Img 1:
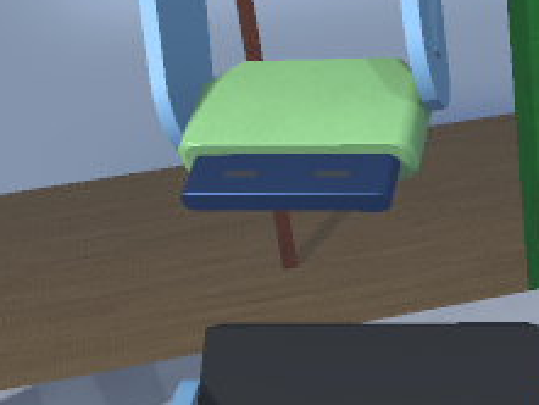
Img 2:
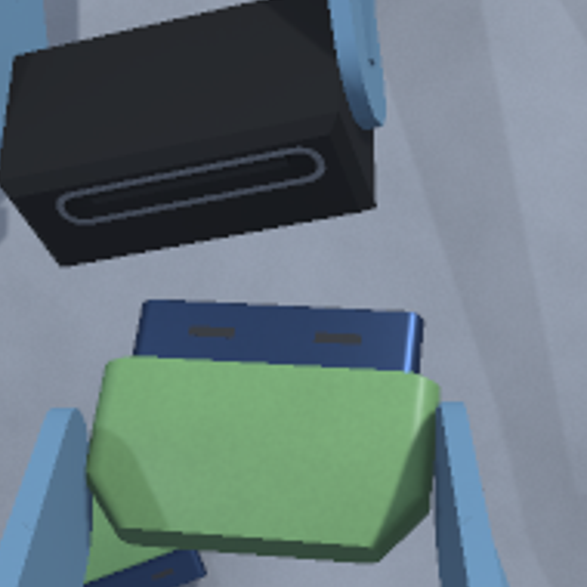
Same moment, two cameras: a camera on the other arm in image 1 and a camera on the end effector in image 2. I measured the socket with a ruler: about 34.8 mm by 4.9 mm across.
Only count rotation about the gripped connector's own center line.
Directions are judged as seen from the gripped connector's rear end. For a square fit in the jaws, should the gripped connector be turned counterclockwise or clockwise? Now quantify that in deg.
Clockwise, 6°

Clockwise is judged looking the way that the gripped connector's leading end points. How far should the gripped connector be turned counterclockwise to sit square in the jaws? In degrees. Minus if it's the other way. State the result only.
-6

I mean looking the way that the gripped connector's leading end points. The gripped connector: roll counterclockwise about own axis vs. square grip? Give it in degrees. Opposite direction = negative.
6

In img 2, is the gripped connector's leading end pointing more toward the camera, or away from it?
Away

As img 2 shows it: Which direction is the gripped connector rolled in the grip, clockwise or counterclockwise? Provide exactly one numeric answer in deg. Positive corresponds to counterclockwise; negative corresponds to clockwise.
6
